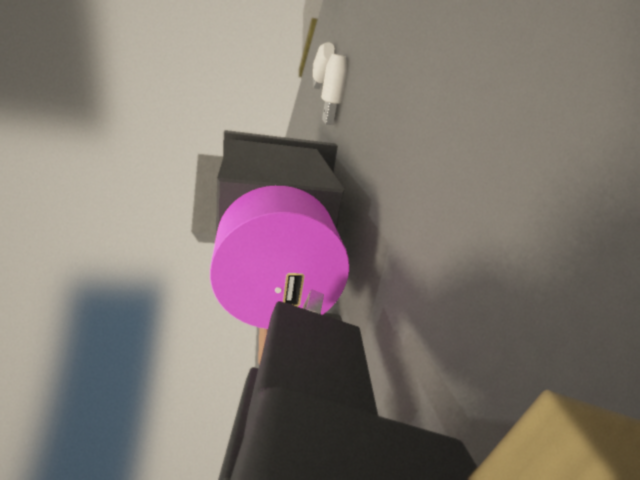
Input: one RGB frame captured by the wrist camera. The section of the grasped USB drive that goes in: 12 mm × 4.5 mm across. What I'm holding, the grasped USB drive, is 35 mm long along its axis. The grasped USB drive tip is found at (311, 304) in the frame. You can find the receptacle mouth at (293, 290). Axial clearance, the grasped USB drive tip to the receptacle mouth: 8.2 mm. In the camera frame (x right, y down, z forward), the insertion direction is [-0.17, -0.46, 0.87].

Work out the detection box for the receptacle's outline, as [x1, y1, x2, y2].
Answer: [284, 274, 302, 304]

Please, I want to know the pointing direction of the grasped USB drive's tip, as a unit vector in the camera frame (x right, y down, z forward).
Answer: [0.11, -0.46, 0.88]

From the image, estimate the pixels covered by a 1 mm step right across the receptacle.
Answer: 2.9

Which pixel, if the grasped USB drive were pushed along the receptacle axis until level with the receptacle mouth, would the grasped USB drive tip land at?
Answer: (307, 289)

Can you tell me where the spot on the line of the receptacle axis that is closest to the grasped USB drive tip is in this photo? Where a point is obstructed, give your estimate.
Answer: (295, 305)

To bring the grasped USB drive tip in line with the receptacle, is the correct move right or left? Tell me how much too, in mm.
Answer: 5 mm left

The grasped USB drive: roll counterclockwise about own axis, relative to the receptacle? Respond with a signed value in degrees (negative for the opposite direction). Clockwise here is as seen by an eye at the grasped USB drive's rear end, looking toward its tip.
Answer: -12.9

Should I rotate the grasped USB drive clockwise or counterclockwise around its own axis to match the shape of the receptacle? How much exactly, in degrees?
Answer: 12.9° counterclockwise

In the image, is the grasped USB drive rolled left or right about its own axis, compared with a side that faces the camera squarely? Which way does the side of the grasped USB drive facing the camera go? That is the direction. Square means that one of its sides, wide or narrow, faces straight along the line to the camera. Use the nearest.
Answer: right

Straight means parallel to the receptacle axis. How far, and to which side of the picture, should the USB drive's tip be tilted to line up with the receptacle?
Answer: 15.9° to the left

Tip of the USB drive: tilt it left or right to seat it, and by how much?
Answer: Left by 15.9°

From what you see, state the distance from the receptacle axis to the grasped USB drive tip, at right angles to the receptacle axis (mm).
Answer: 5
